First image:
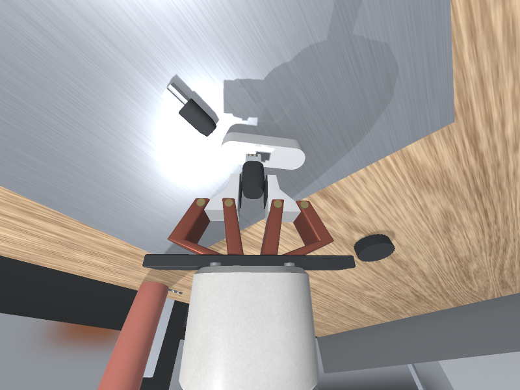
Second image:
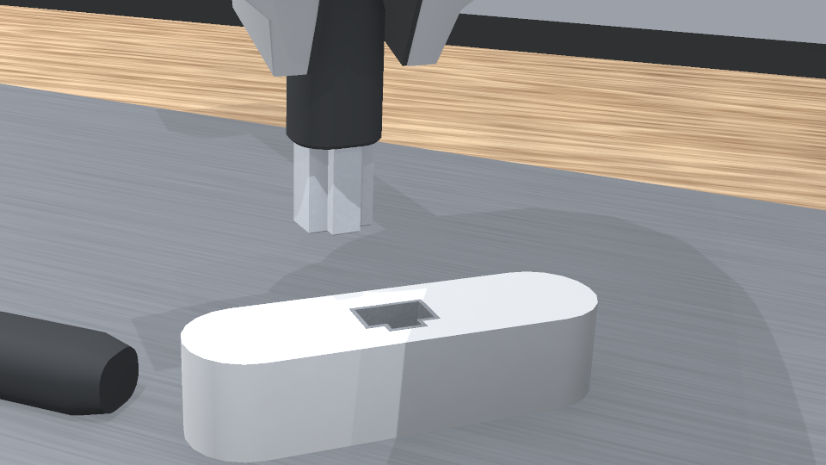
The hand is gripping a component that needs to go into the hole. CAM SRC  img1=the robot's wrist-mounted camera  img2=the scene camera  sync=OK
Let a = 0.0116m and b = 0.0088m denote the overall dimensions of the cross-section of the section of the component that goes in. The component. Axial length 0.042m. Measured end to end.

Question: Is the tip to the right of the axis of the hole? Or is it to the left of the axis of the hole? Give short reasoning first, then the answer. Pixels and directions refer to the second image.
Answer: Tip at (332,223), hole at (394,313)
Gap along the axis ≈ 15.2 mm
Pushed straight in, it lands at (331,305)
Its miss has a component of 62.9 px left
Scale that way ≈ 5.79 px/mm
Offset = 62.9 / 5.79 = 10.9 mm
So: Left
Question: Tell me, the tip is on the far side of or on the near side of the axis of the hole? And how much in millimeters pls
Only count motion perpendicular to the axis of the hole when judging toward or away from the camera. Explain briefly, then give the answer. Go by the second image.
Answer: The second image: tip at (332,223), hole at (394,313)
The first image: tip at (253,157), hole at (262,155)
Let g be the gap along the axis, d the offset away from the second image's camera, and s the offset to the right in the second image
s ≈ -10.9 mm
In the second image it looks 14.8 mm out along the axis: 0.91 g + 0.41 d + 0.01 s = 14.8
In the first image it looks 0.6 mm out along the axis: 0.51 g - 0.72 d + 0.47 s = 0.6
Solving: g = 15.1 mm, d = 2.8 mm
So: 2.8 mm to the far side
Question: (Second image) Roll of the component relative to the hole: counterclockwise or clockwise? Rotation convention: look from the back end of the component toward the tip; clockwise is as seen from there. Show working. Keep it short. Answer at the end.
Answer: Across its tip, its midline runs from (301,228) to (363,219)
Matched to the hole, that would run from (300,227) to (365,220)
So it's rolled about 5° counterclockwise
So: Counterclockwise
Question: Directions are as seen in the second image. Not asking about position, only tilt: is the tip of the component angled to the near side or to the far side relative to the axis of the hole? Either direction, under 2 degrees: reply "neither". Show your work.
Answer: Tip at (332,223)
30 mm back along its center line: (335,48)
If it were straight, that would be at (335,48)
The difference has a component of 0.1 px to the far side
At about 1.32 px/mm, that's 0.1 / 1.32 = 0.1 mm
Its back end leans asin(0.1 / 30) = 0° that way
So: neither
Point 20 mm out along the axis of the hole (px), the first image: (263,168)
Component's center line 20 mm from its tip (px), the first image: (253,172)
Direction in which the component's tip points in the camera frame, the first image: [-0.03, -0.67, 0.74]
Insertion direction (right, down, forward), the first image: [-0.03, -0.67, 0.74]
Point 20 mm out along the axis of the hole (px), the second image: (398,203)
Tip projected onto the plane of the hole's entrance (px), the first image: (253,148)
